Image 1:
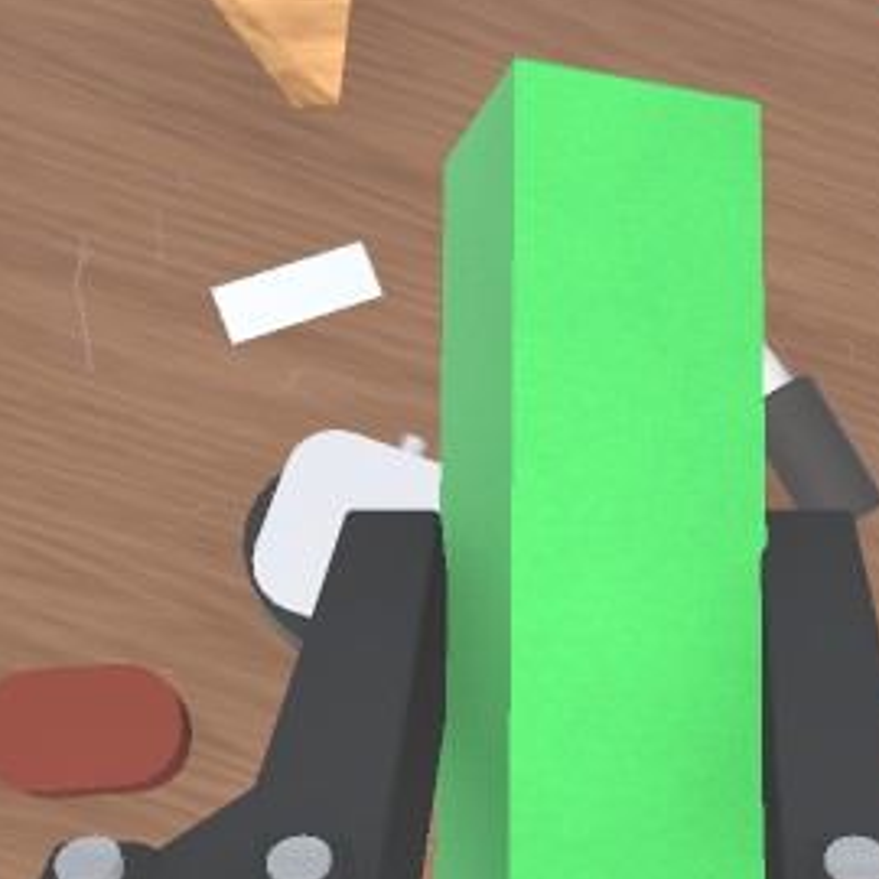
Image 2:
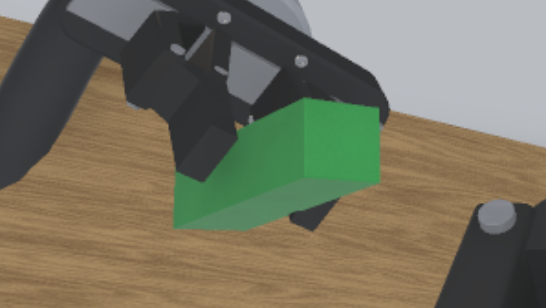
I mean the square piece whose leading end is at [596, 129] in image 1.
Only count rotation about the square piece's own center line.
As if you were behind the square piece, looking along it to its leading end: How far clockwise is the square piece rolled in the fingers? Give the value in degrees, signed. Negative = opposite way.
22
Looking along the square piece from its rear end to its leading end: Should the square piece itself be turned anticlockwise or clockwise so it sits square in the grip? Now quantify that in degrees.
22° anticlockwise
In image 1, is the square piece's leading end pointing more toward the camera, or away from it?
away
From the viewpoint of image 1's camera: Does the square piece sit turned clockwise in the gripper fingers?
yes
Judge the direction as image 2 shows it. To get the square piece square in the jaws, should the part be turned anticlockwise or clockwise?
clockwise
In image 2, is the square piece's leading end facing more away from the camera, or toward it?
toward
